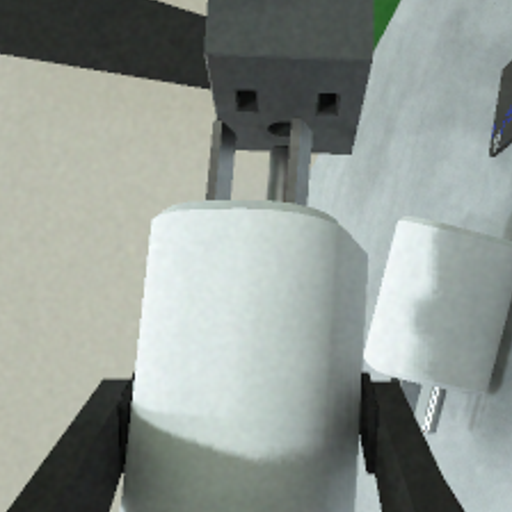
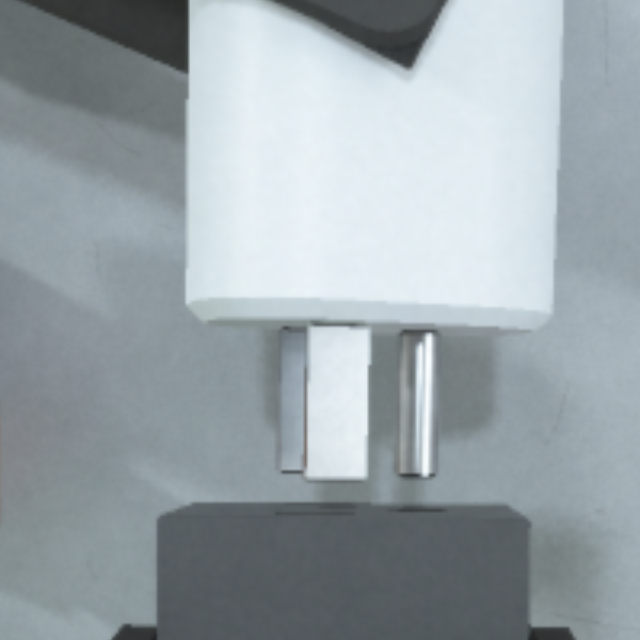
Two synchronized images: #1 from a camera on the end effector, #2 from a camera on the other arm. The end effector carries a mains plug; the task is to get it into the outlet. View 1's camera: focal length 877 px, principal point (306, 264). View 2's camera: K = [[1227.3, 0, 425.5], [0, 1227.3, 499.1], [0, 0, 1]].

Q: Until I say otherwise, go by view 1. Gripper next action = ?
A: Roll the mains plug 17° clockwise, as seen from its back end. Move the mains plug 2 mm to the right. Then guide it straight in.

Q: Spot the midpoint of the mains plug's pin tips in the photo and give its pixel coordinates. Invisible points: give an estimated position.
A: (273, 136)

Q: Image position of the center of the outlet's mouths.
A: (287, 115)

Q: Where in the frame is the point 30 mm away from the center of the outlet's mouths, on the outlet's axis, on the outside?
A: (279, 296)

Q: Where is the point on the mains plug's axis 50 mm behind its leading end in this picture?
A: (248, 451)

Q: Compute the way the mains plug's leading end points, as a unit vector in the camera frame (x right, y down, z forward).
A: [0.07, -0.97, 0.22]

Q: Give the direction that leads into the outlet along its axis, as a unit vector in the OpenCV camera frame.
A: [0.03, -0.97, 0.23]

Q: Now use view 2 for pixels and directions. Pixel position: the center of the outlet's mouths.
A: (364, 509)

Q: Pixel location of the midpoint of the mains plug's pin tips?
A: (365, 477)

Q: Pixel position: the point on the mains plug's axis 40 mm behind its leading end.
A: (373, 99)

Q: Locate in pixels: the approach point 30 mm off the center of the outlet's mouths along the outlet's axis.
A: (366, 235)

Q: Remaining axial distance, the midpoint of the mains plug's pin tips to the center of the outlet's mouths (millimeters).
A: 4 mm

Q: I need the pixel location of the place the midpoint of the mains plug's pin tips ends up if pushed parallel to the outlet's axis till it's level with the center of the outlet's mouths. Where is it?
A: (365, 510)

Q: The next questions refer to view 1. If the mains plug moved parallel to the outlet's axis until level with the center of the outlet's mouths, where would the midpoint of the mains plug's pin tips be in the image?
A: (274, 115)
